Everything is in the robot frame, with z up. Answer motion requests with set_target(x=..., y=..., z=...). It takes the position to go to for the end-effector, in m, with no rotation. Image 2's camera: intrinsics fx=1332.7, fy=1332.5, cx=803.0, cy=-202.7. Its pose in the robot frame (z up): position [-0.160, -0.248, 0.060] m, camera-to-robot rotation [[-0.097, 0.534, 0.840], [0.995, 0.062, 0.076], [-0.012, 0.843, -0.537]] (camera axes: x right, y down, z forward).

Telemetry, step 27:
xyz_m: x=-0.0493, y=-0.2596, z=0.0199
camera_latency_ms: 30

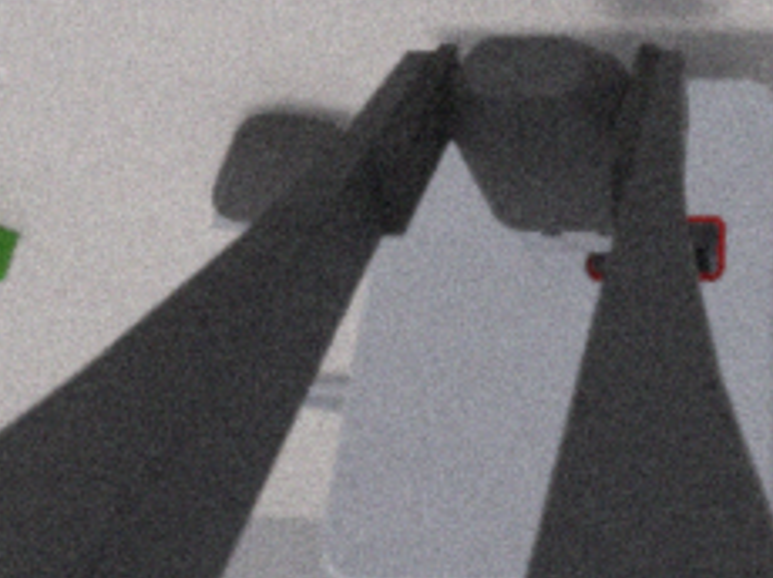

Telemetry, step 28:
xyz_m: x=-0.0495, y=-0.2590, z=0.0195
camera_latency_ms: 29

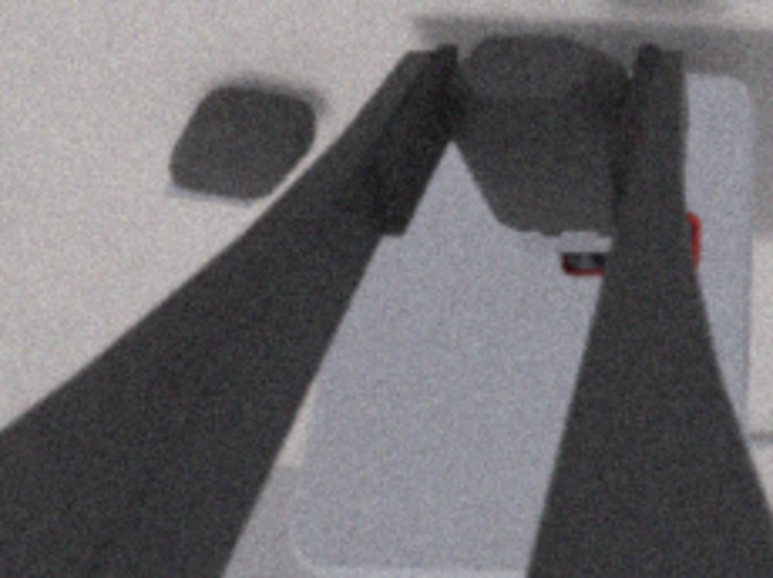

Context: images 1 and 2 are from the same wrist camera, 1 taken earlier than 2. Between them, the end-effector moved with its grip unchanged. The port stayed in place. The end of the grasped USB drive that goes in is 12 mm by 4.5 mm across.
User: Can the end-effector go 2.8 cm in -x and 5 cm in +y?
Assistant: set_target(x=-0.0775, y=-0.2090, z=0.0195)
